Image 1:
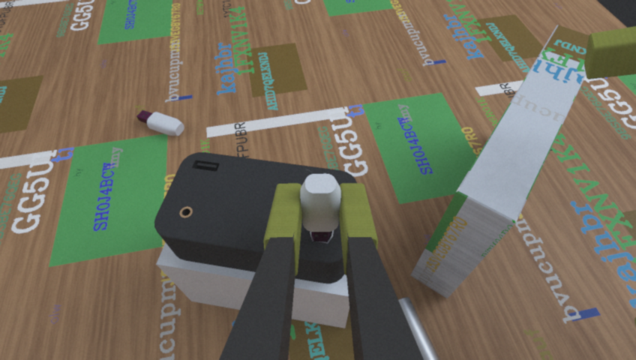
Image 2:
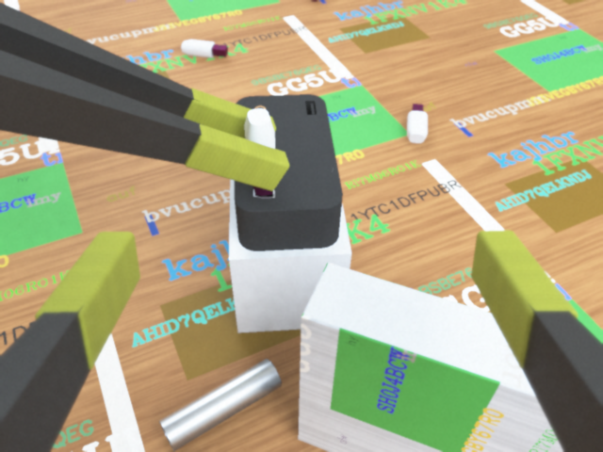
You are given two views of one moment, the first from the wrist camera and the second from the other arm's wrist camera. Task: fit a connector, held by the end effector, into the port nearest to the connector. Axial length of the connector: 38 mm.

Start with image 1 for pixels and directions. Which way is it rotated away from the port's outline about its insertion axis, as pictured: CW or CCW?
CCW

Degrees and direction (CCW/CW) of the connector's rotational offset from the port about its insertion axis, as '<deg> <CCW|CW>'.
10 CCW
